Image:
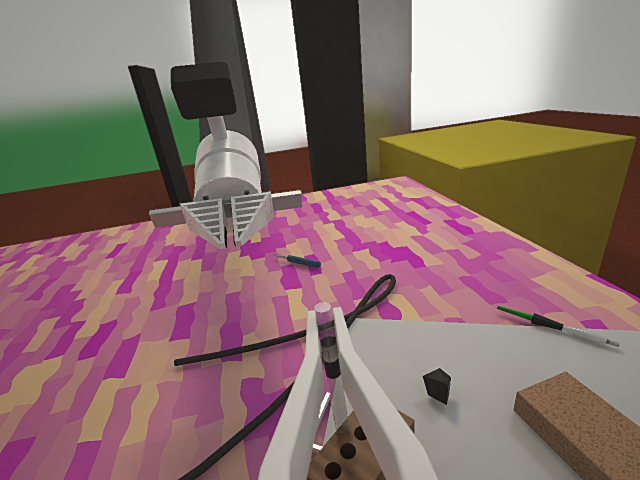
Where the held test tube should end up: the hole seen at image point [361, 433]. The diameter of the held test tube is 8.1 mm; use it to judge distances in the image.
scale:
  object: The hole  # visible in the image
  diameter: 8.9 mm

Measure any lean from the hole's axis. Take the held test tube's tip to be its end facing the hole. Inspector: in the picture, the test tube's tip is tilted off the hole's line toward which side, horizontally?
Right
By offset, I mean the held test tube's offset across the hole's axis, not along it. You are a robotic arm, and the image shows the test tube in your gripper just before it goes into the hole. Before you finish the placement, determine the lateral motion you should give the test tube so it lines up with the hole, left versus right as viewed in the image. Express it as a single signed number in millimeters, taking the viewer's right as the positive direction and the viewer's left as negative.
+11 mm
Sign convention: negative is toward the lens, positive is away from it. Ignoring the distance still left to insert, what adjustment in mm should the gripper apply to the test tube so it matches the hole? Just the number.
-3
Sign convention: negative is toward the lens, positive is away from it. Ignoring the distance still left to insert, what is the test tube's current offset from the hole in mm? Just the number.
3
